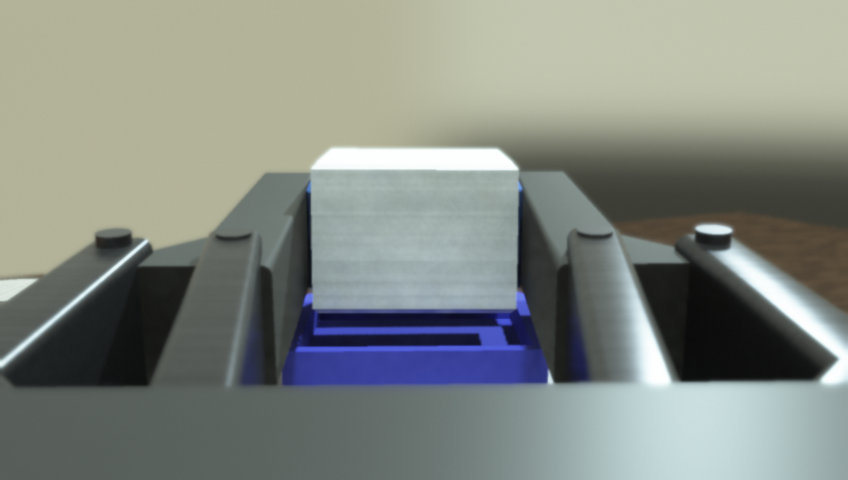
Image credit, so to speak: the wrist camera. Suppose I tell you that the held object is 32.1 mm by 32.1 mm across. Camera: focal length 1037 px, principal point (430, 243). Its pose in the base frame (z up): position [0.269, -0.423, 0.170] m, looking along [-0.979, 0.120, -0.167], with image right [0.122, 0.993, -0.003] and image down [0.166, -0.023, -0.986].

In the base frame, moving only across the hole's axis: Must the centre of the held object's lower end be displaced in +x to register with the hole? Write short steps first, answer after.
Move right ≈ 0.1 mm, along [0.11, 0.99, 0.00]
Move away from the camera ≈ -2.9 mm, along [-0.99, 0.11, 0.00]
x: 0.1 × 0.11 + -2.9 × -0.99 = 2.9 mm
Answer: yes
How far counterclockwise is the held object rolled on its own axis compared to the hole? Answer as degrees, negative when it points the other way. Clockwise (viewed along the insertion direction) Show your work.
Across its leading end, its midline runs from (326, 293) to (502, 293)
Matched to the hole, that would run from (326, 293) to (502, 293)
So it's rolled about 0°
Answer: 0
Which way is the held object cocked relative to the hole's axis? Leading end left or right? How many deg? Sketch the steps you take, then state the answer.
Leading end at (414, 293)
20 mm back along its center line: (414, 177)
If it were straight, that would be at (413, 177)
The difference has a component of 0.8 px right
At about 5.89 px/mm, that's 0.8 / 5.89 = 0.1 mm
Its top leans asin(0.1 / 20) = 0° that way
Answer: 0 degrees
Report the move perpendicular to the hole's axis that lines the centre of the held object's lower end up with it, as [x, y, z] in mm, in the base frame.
[2.9, -0.2, 0.0]
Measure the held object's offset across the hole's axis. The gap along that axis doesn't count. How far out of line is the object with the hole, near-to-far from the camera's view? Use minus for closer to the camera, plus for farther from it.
+2.9 mm
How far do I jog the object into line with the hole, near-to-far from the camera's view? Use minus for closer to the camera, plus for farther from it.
-2.9 mm
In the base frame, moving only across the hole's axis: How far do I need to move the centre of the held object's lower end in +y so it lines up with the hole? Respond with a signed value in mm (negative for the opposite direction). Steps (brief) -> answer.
Move right ≈ 0.1 mm, along [0.11, 0.99, 0.00]
Move away from the camera ≈ -2.9 mm, along [-0.99, 0.11, 0.00]
y: 0.1 × 0.99 + -2.9 × 0.11 = -0.2 mm
Answer: -0.2
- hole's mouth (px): (415, 318)
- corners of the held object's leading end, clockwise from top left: (333, 276), (495, 276), (510, 312), (318, 312)
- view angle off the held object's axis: 78 degrees
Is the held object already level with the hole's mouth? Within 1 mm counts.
no
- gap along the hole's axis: 3.8 mm
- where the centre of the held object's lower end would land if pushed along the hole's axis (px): (414, 314)
